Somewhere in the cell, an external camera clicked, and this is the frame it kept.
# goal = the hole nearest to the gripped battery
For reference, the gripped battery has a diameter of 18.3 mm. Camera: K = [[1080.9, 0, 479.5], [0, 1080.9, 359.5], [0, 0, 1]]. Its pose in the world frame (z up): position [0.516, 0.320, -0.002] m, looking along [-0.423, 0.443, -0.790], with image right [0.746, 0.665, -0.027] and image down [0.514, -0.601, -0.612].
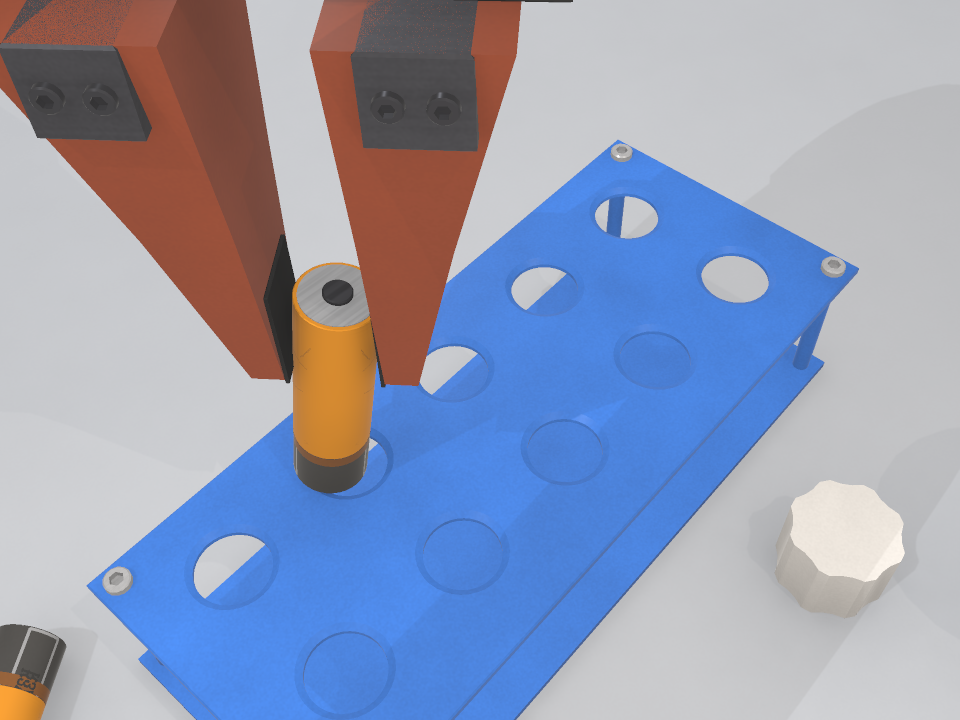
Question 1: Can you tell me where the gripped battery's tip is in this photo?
(330, 462)
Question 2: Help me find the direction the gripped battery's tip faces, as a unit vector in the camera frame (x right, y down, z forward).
[-0.13, 0.60, 0.79]
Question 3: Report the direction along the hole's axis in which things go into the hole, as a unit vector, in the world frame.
[0.00, 0.00, -1.00]
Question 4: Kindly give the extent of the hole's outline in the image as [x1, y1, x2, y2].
[311, 429, 386, 493]
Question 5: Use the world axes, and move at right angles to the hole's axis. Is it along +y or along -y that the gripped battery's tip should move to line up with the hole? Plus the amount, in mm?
+y, 4.2 mm
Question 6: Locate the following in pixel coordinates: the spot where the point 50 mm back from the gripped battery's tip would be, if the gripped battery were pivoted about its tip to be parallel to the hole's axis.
(298, 336)
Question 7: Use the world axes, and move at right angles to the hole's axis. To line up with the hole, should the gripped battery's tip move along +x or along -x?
+x
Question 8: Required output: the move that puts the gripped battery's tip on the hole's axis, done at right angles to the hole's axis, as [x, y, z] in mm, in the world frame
[2.0, 4.2, 0.0]
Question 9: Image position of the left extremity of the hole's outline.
(312, 470)
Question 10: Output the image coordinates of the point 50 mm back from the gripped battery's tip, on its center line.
(335, 340)
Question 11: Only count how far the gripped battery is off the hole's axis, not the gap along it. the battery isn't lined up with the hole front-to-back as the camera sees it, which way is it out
forward, toward the camera
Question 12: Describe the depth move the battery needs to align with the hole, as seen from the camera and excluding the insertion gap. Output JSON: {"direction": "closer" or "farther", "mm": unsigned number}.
{"direction": "farther", "mm": 0.6}
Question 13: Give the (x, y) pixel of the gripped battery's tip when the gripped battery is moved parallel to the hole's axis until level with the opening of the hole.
(331, 467)
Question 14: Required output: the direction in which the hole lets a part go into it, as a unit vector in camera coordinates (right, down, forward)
[0.03, 0.61, 0.79]
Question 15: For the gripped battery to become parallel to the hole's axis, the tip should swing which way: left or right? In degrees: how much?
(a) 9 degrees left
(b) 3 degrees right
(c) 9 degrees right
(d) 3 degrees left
c
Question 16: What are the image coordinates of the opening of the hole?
(349, 460)
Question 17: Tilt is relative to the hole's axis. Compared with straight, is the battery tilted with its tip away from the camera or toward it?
It's tilted with its tip away from the camera.
